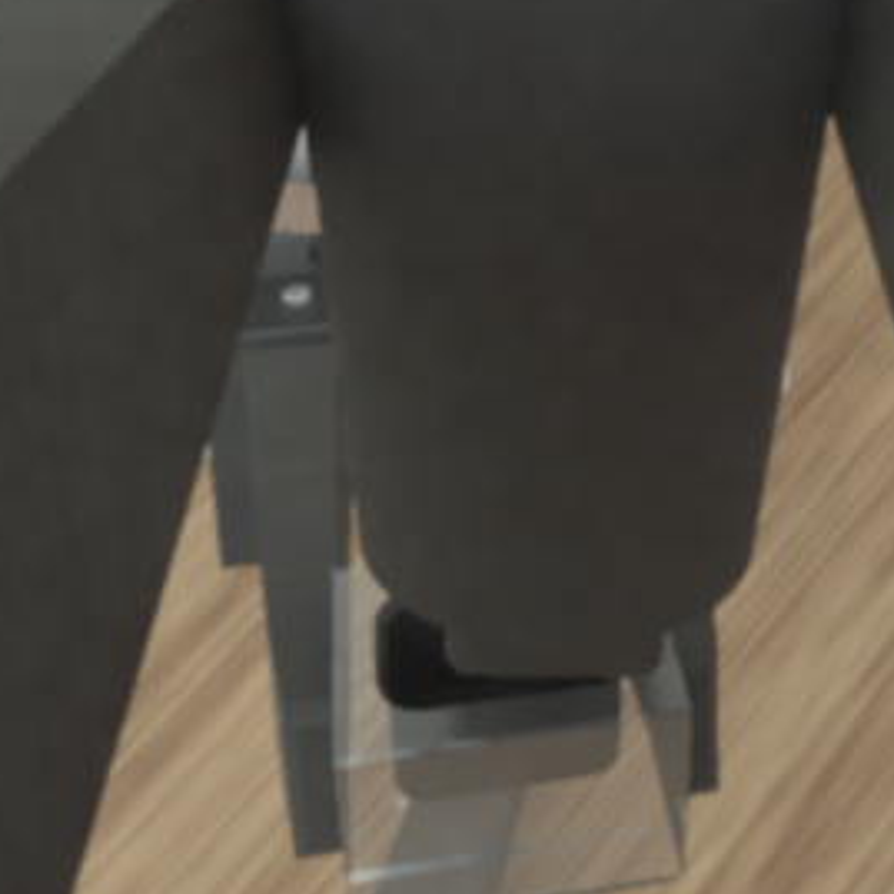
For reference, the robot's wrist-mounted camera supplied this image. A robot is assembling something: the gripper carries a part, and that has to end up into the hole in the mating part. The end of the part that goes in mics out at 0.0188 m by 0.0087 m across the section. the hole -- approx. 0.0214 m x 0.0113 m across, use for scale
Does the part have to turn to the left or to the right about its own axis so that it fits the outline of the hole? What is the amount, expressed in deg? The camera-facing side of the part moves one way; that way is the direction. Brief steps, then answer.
Across its tip, its midline runs from (454, 630) to (655, 633)
Matched to the hole, that would run from (454, 646) to (653, 618)
So it's rolled about 9° to the left
Answer: Right, 9°
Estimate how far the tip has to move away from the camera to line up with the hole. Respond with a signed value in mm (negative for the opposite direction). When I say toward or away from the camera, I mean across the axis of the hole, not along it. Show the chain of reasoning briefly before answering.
Tip at (554, 632), hole at (502, 634)
Gap along the axis ≈ 4.4 mm
Pushed straight in, it lands at (555, 668)
Its miss has a component of 35.1 px nearer to the camera
Scale that way ≈ 9.51 px/mm
Offset = 35.1 / 9.51 = 3.7 mm
Answer: +3.7
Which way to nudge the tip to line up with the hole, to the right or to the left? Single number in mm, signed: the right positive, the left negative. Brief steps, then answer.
Tip at (554, 632), hole at (502, 634)
Gap along the axis ≈ 4.4 mm
Pushed straight in, it lands at (555, 668)
Its miss has a component of 52.2 px to the right
Scale that way ≈ 11.01 px/mm
Offset = 52.2 / 11.01 = 4.7 mm
Answer: -4.7
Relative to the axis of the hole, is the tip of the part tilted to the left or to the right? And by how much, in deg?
Left, 1°
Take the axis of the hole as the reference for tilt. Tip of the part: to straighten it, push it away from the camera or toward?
Toward
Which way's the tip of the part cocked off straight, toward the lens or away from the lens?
Away
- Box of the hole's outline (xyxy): [383, 570, 628, 706]
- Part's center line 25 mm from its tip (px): (558, 431)
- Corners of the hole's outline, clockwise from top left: (383, 600), (604, 570), (628, 671), (387, 706)
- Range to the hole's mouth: 13.5 cm
